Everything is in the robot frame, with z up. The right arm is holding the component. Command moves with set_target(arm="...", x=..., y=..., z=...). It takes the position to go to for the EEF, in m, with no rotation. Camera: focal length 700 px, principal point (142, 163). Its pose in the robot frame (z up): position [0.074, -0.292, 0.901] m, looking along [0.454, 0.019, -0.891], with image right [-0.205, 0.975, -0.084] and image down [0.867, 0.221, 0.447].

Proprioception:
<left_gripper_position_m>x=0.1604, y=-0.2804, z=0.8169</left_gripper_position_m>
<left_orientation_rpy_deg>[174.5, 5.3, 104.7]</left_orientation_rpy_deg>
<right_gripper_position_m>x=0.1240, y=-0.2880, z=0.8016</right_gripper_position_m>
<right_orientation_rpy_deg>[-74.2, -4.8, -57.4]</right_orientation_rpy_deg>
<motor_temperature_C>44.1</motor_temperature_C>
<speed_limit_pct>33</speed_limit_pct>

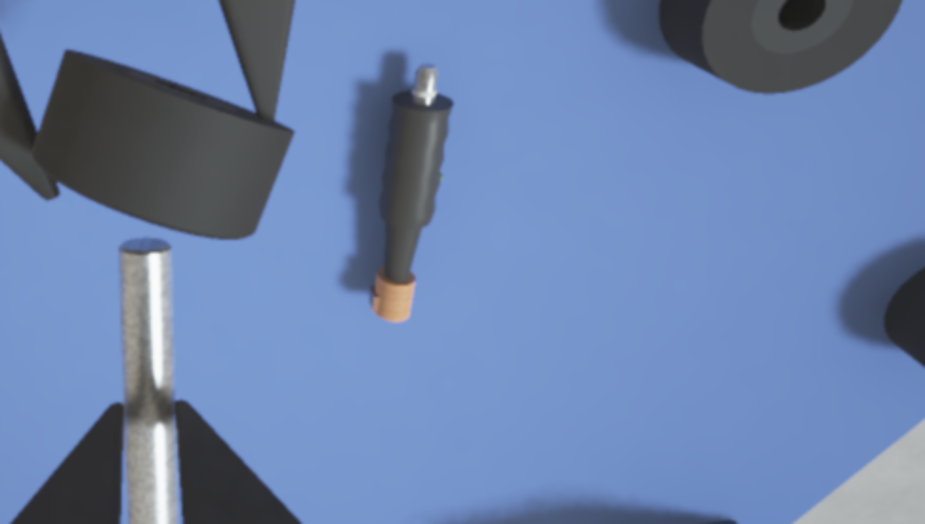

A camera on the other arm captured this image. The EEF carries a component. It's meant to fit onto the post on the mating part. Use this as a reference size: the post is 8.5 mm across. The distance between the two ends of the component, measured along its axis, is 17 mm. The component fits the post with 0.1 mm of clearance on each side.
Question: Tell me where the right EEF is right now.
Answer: x=0.1240, y=-0.2880, z=0.8016
